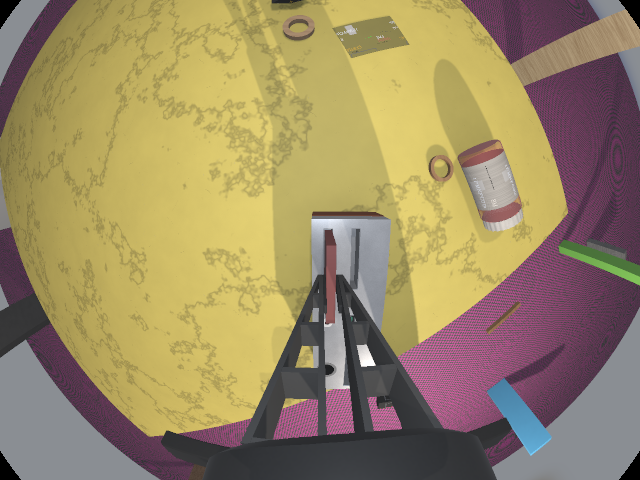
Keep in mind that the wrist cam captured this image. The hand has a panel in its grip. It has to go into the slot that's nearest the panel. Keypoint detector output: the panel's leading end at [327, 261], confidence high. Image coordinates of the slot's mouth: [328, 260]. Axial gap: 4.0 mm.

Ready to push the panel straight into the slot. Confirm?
Yes. It's lined up and straight, so push it straight in.
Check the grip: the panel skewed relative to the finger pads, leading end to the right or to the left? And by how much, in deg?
0 degrees
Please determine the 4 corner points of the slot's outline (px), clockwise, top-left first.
[324, 229], [332, 229], [331, 289], [323, 289]
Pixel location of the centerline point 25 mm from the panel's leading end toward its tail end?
[329, 271]
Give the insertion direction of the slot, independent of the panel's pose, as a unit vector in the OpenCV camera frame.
[0.00, -0.21, 0.98]
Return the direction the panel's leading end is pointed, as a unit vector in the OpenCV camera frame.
[0.00, -0.21, 0.98]
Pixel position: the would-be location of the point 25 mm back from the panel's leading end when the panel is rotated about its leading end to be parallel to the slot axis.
[329, 271]
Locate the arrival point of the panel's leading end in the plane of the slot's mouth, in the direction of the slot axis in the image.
[327, 260]
